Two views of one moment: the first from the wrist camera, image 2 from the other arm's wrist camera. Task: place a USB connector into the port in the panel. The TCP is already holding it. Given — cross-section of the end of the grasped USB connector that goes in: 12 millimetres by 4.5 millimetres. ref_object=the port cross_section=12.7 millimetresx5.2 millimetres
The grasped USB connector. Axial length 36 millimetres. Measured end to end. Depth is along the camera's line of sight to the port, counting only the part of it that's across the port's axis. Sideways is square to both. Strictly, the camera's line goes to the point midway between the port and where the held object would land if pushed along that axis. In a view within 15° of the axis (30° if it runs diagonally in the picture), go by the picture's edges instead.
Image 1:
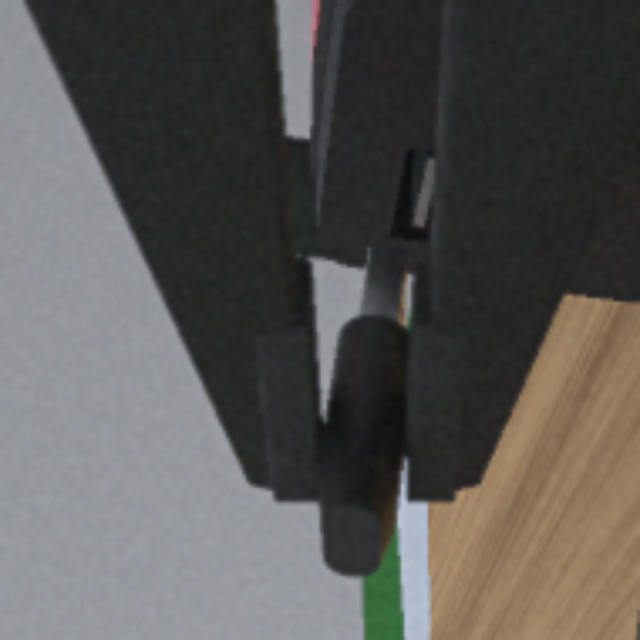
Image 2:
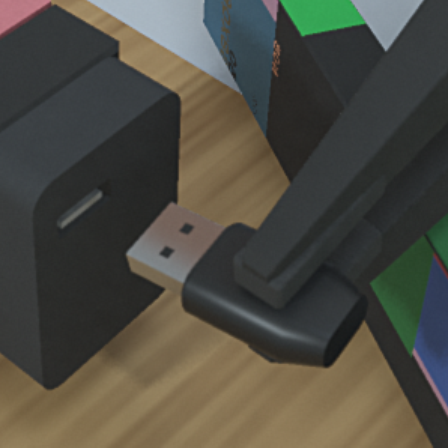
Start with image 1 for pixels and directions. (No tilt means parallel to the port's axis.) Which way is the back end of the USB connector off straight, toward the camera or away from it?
Toward the camera, by 4°.

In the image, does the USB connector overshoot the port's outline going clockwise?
No.

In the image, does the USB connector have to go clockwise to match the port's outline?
Yes.

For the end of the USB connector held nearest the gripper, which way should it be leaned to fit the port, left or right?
right

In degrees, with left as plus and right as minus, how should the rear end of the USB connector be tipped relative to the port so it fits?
-7°
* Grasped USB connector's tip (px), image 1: (387, 290)
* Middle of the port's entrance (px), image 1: (418, 197)
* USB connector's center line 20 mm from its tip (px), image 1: (368, 426)
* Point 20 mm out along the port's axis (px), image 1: (420, 334)
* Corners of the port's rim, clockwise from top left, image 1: (407, 148), (450, 154), (429, 242), (389, 237)
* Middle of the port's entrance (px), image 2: (84, 208)
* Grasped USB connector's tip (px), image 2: (150, 235)
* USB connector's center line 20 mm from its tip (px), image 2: (254, 286)
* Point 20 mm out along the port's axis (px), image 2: (176, 270)
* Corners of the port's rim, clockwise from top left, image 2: (57, 218), (110, 176), (111, 198), (58, 240)
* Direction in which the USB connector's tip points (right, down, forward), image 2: [-0.78, -0.29, 0.56]
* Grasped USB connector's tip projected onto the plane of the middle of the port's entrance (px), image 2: (84, 191)
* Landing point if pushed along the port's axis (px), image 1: (387, 193)
